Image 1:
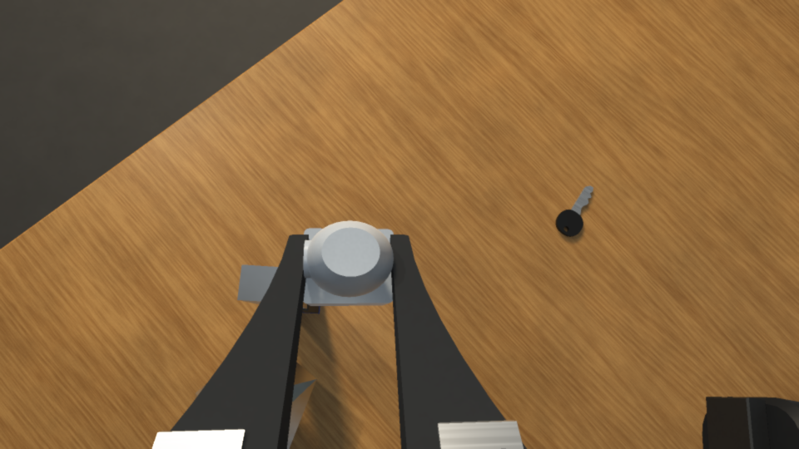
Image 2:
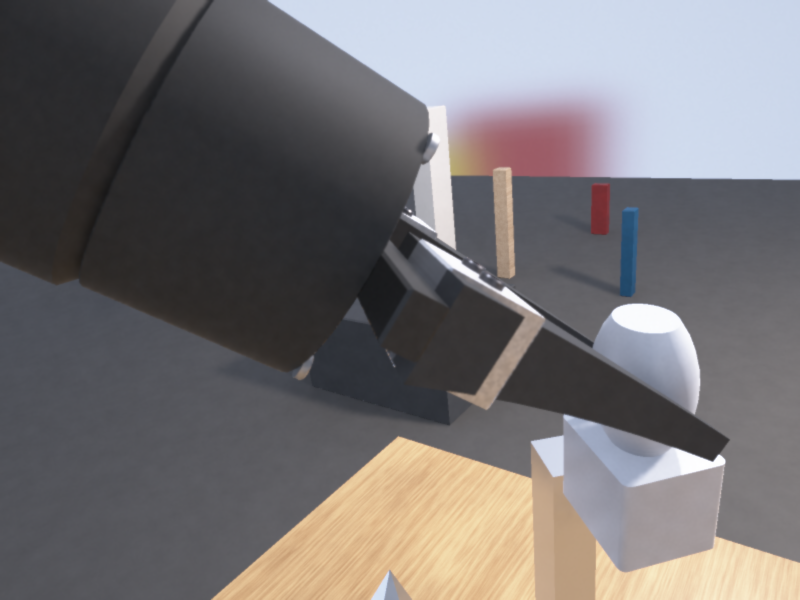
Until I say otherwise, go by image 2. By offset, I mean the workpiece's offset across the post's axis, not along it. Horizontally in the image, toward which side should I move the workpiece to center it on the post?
The left.
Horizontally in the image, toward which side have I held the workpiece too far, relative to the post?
The right.
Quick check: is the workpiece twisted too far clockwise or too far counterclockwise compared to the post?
counterclockwise
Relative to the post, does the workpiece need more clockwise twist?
Yes.
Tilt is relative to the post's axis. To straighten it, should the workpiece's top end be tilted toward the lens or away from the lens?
Away from the lens, 2 degrees.
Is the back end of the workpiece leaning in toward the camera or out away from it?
toward
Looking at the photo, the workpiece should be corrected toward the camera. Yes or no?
No
